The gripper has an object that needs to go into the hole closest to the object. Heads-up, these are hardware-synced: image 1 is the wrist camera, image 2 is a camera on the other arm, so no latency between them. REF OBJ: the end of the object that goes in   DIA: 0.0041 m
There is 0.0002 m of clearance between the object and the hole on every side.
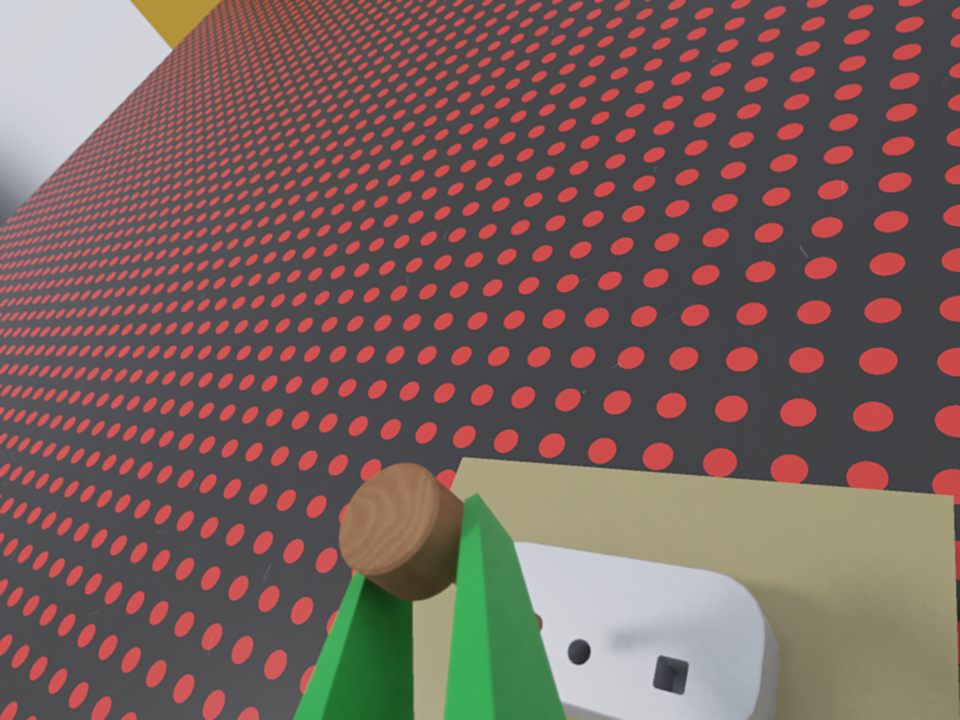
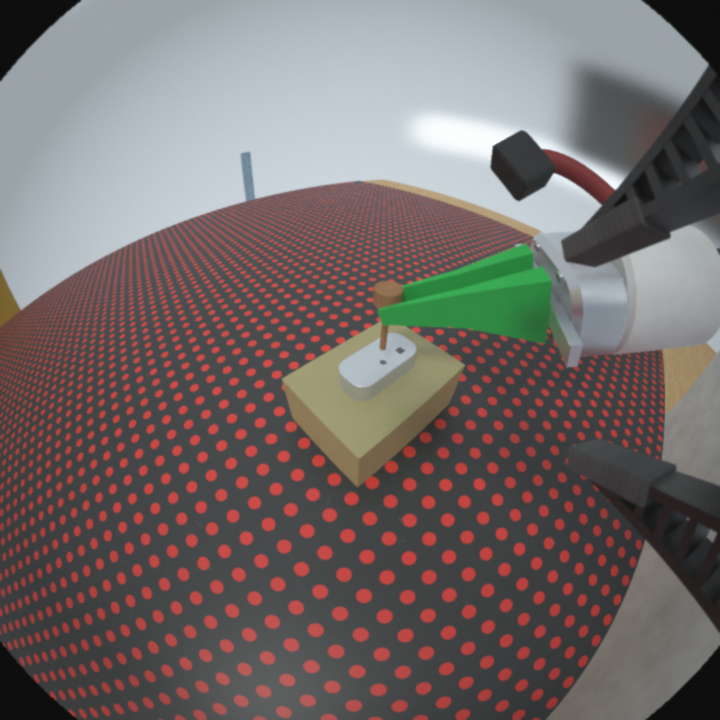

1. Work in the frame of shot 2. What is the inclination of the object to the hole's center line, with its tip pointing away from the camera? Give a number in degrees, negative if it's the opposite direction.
1

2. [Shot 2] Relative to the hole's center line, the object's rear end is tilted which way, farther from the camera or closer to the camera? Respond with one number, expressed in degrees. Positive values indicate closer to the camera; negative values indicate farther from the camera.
1

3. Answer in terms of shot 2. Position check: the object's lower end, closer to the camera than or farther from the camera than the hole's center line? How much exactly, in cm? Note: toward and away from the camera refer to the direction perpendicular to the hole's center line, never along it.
closer, 0.2 cm

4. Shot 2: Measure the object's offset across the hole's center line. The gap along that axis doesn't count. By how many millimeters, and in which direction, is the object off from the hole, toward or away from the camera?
2 mm toward the camera

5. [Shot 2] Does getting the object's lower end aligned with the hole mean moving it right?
yes

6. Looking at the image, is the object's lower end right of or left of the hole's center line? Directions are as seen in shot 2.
left
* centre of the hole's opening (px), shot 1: [578, 651]
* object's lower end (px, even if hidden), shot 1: [533, 626]
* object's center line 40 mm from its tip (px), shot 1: [404, 528]
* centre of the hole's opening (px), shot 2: [383, 362]
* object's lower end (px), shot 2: [382, 348]
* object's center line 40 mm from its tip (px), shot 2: [388, 294]
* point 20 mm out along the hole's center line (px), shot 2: [385, 339]
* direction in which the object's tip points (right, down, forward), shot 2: [-0.02, 0.69, 0.72]
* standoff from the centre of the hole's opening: 1.4 cm
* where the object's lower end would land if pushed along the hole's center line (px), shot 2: [380, 364]
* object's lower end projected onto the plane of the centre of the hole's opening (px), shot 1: [564, 651]

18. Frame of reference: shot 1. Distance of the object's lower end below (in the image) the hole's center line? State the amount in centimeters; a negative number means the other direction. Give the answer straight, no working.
-0.1

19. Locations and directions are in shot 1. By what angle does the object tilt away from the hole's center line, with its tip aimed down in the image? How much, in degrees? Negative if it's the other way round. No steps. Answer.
0
